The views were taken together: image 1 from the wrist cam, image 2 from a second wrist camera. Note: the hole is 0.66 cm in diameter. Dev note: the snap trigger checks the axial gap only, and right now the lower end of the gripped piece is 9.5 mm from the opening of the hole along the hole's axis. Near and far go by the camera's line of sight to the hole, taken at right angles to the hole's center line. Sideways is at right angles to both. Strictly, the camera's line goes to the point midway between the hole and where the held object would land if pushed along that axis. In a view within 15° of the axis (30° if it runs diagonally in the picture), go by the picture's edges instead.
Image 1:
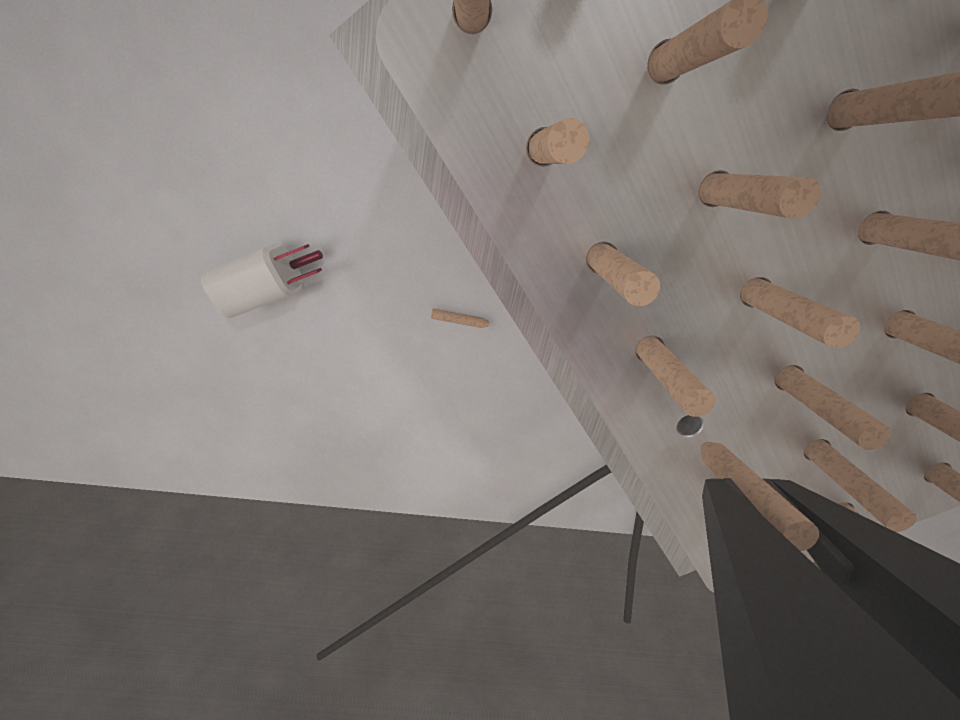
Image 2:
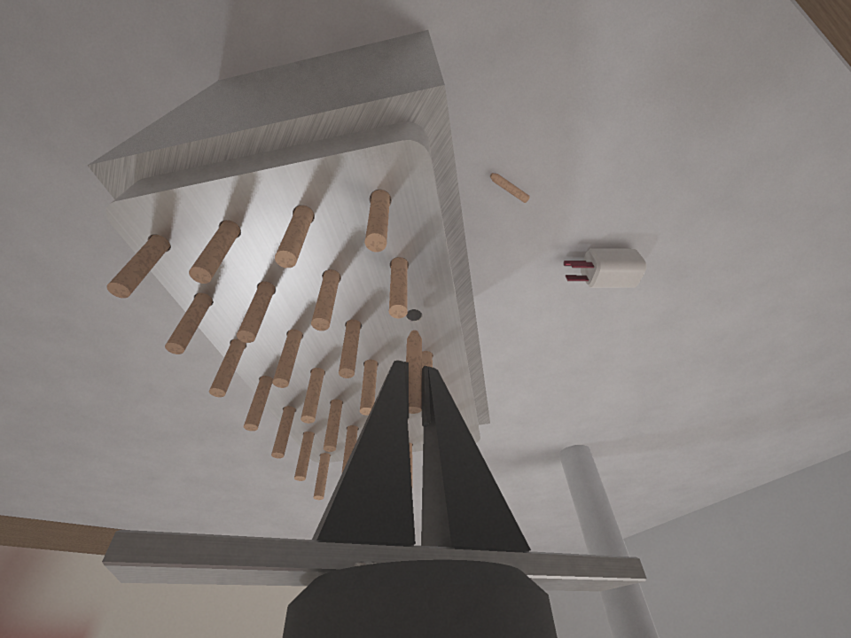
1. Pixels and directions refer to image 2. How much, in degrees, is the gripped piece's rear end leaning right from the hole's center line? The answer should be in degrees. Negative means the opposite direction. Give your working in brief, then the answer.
Tip at (414, 332)
30 mm back along its center line: (413, 402)
If it were straight, that would be at (415, 395)
The difference has a component of 3.0 px left
At about 2.9 px/mm, that's 3.0 / 2.9 = 1.0 mm
Its rear end leans asin(1.0 / 30) = 2° that way, so its tip points right
Answer: -2

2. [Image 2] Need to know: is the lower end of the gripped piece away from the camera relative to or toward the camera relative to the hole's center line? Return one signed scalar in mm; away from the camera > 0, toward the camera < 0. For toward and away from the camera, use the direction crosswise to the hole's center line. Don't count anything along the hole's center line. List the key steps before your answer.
Image 2: tip at (414, 332), hole at (413, 315)
Image 1: tip at (706, 447), hole at (690, 425)
Let g be the gap along the axis, d the offset away from image 2's camera, and s the offset to the right in image 2
s ≈ 0.1 mm
In image 2 it looks 6.6 mm out along the axis: 0.68 g + 0.73 d = 6.6
In image 1 it looks 6.1 mm out along the axis: 0.66 g - 0.71 d - 0.25 s = 6.1
Solving: g = 9.5 mm, d = 0.2 mm
Answer: 0.2

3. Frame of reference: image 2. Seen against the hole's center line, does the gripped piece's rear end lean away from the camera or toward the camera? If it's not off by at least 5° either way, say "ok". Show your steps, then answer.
If it were straight, the gripped piece would be seen about 45° from end-on
It's seen about 55° from end-on
Its rear end leans 55 - 45 = 10° away from the camera, so its tip points toward the camera
Answer: Away
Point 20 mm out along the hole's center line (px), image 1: (730, 476)
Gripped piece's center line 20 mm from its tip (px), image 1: (755, 493)
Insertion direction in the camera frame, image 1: [0.00, -0.42, 0.91]
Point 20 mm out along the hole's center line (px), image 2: (414, 351)
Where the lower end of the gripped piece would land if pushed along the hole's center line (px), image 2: (414, 315)
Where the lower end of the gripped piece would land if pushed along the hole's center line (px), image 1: (689, 425)
